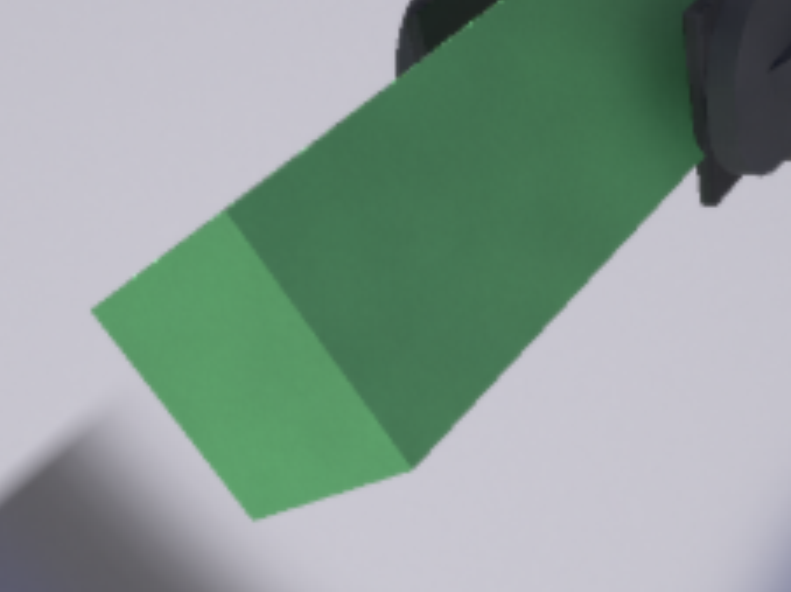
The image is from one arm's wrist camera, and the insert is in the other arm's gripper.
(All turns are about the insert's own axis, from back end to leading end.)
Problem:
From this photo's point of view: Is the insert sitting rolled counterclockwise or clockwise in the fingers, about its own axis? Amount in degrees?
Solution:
28.7° counterclockwise
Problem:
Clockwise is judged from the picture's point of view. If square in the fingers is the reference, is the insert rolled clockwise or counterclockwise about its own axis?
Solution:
counterclockwise
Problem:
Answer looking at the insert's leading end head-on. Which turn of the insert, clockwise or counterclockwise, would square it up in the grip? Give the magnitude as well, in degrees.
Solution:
28.7° clockwise
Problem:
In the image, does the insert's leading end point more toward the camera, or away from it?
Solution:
toward
